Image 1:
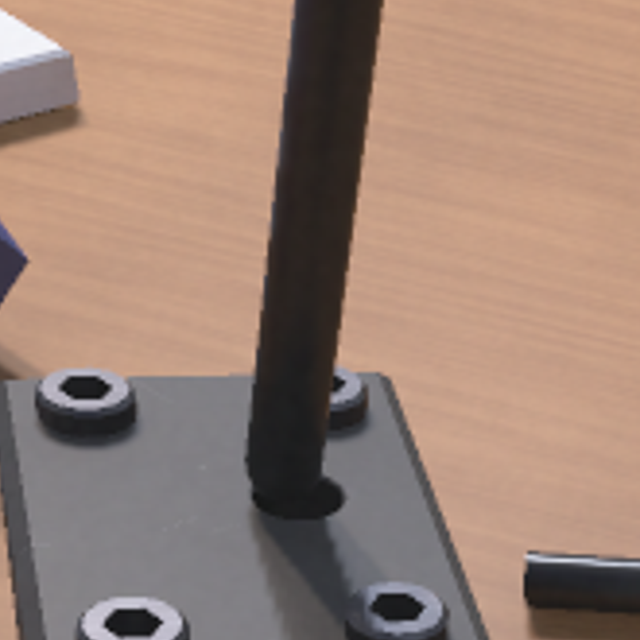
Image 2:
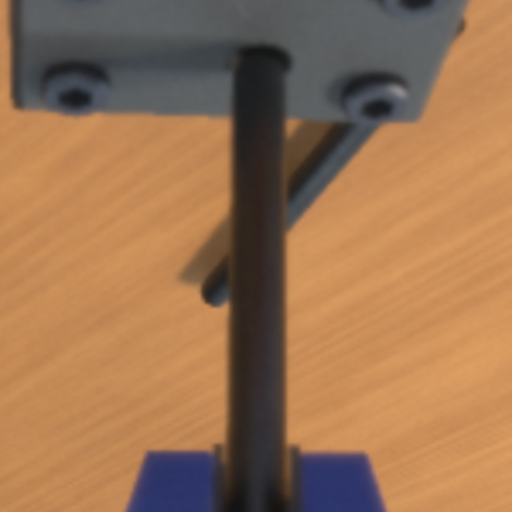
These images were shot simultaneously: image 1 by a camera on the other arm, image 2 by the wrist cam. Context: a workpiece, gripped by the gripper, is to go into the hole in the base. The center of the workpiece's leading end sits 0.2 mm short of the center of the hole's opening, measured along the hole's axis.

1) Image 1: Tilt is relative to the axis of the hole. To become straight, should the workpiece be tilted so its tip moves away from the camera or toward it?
It should be tilted so its tip moves toward the camera.
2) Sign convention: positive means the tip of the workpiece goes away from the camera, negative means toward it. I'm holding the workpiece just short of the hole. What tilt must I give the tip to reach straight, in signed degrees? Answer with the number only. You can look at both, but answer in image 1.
-2
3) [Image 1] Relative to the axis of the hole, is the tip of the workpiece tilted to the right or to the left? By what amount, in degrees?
Left, 7 deg
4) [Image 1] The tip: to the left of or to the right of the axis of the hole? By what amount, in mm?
Left, 1.1 mm
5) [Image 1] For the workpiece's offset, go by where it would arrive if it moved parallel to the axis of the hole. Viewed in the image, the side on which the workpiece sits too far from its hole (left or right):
Left
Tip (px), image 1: [279, 495]
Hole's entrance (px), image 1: [298, 495]
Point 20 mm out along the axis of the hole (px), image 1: [292, 187]
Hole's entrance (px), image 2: [259, 65]
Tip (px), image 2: [258, 58]
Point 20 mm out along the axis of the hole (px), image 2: [275, 274]
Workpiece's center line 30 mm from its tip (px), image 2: [256, 406]
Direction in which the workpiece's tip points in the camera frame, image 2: [0.02, -0.91, 0.42]
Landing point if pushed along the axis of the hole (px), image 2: [258, 56]
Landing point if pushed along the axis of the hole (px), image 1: [280, 498]
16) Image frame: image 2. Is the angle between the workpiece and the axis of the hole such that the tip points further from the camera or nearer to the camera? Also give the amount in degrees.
Nearer, 6 deg
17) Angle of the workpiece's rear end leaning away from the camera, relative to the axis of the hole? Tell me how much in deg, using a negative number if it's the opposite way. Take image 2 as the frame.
6
